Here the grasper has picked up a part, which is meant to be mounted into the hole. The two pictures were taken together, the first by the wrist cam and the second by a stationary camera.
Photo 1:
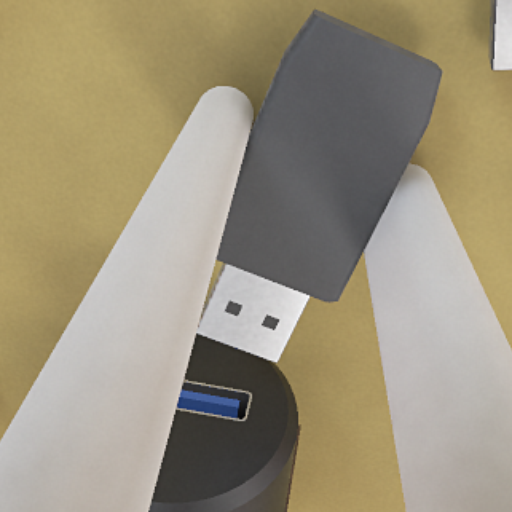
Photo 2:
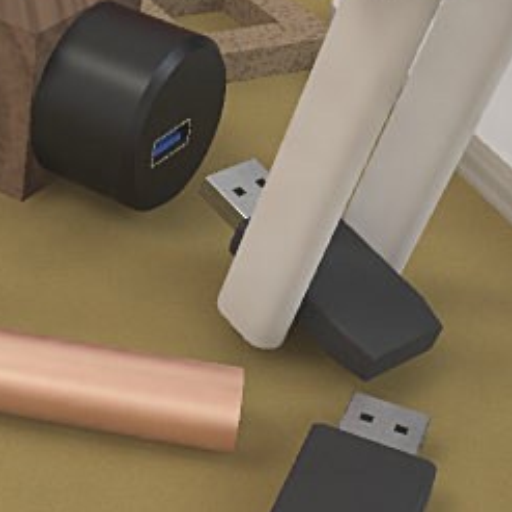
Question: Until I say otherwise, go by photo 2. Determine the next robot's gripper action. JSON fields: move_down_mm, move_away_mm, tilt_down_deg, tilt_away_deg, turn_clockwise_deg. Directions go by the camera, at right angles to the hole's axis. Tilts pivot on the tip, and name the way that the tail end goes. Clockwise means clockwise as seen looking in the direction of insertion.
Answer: {"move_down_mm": -1.6, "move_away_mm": 3.7, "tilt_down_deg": -20, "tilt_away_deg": 6, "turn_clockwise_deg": 4}
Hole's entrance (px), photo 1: (206, 399)
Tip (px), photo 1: (237, 340)
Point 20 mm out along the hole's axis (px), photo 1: (212, 299)
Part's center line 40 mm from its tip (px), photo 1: (360, 76)
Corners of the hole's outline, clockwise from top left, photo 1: (170, 379), (250, 393), (244, 420), (160, 405)
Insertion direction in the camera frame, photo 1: [-0.12, 0.83, 0.55]
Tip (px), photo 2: (226, 175)
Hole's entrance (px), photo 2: (171, 142)
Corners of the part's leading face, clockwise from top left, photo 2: (204, 175), (254, 156), (247, 174), (197, 193)
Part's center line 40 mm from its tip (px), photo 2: (383, 333)
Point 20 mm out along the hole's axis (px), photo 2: (266, 182)
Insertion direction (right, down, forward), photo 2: [-0.76, -0.34, 0.55]
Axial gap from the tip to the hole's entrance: 0.0140 m
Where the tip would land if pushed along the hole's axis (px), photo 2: (159, 147)
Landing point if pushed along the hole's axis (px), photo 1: (231, 407)
